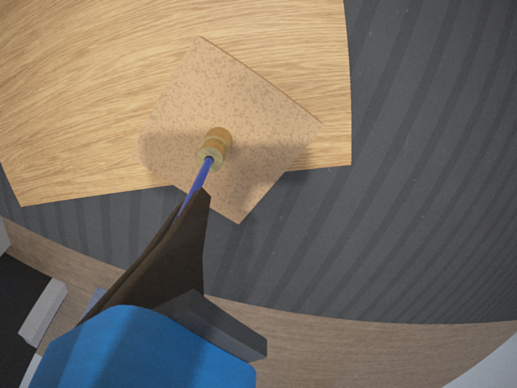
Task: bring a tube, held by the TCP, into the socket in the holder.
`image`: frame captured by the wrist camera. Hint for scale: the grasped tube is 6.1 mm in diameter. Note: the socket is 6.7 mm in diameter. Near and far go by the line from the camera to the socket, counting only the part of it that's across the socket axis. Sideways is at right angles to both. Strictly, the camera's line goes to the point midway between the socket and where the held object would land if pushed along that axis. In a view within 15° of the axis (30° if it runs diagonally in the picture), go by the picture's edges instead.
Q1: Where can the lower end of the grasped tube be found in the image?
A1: (208,161)
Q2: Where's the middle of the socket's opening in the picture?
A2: (209,160)
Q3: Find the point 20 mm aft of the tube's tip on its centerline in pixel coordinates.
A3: (203,172)
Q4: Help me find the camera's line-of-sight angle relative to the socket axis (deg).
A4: 25.7 degrees
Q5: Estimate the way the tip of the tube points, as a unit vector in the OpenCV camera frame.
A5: [0.02, -0.50, 0.86]
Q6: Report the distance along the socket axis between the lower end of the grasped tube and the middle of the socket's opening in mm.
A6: 1.1 mm
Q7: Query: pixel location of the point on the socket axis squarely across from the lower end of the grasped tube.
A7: (208,161)
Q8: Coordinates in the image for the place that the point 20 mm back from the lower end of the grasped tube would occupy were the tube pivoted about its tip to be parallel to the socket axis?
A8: (203,172)
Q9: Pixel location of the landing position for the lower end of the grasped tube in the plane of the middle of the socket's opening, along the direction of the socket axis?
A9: (209,160)
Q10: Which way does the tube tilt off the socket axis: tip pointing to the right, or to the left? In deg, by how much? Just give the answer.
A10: 0.0 degrees
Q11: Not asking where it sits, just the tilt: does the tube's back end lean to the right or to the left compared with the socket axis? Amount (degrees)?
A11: 0.0 degrees
